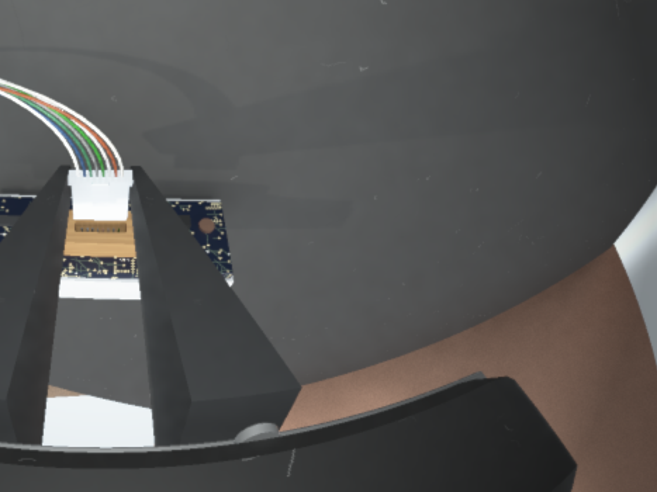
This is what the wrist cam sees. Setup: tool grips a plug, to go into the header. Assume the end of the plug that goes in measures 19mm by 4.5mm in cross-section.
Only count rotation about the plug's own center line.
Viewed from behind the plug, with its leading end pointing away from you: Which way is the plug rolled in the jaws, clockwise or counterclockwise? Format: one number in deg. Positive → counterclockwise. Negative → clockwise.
0.0
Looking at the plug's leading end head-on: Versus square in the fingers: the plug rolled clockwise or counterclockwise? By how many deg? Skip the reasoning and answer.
0.0°
